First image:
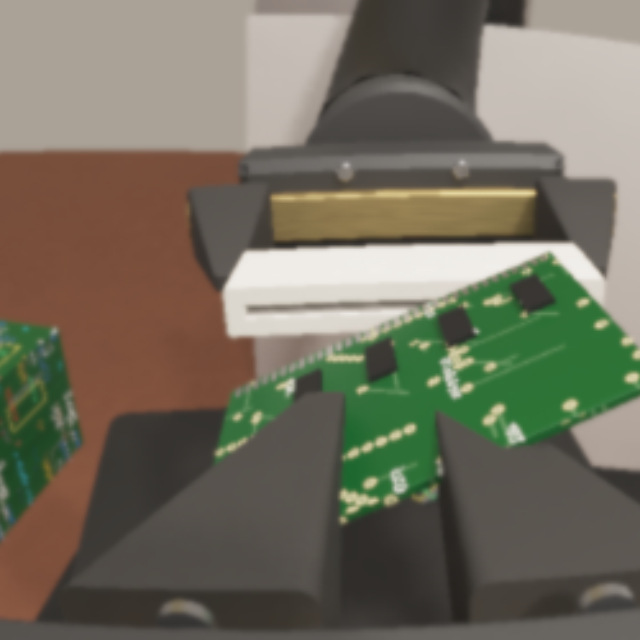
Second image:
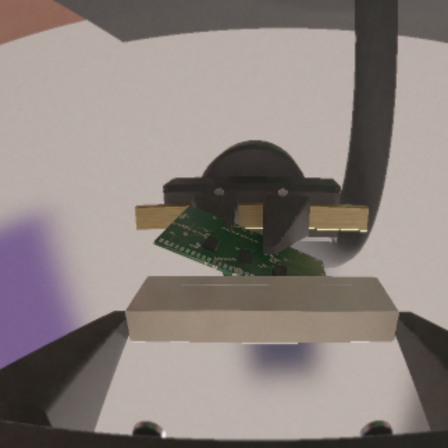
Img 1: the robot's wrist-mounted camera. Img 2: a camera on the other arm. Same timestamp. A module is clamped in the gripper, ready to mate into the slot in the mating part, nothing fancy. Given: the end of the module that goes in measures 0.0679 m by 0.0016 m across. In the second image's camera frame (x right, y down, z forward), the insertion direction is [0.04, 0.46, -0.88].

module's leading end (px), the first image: (388, 324)
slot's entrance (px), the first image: (416, 305)
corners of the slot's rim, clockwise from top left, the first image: (248, 306), (581, 297), (580, 307), (249, 317)
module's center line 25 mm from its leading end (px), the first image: (399, 384)
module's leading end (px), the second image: (245, 279)
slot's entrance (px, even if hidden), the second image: (262, 290)
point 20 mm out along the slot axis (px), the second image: (262, 267)
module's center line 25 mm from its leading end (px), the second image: (251, 254)
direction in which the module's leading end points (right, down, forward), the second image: [-0.01, 0.46, -0.89]
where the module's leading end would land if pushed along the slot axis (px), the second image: (244, 287)
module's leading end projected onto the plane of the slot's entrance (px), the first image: (387, 311)
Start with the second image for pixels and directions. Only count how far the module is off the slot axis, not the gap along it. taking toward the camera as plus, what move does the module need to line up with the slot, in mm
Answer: -0.8 mm
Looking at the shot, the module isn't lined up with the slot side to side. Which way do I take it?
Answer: Right
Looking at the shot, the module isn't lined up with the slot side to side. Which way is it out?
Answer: Left
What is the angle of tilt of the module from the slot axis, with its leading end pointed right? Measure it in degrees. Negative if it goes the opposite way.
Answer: -3.1
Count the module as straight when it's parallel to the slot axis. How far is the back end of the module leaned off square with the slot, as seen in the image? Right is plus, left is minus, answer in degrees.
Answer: 3.1°
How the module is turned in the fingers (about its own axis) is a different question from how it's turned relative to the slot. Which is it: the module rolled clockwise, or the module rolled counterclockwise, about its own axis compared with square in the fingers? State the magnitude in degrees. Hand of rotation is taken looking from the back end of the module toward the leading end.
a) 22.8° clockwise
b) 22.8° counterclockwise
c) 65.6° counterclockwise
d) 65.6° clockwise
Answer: b
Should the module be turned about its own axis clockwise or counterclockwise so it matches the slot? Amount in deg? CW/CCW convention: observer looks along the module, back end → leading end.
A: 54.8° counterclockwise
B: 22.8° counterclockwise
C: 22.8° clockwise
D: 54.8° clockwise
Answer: C
